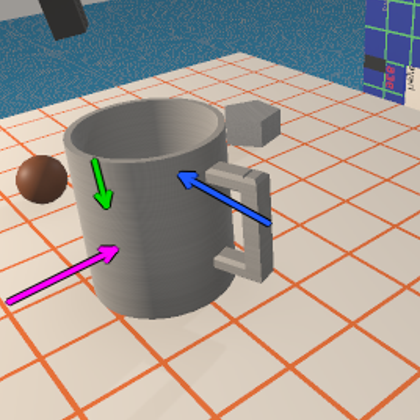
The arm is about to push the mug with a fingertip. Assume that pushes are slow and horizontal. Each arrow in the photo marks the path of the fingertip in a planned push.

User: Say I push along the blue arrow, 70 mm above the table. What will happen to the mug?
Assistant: It slides along with almost no turn.
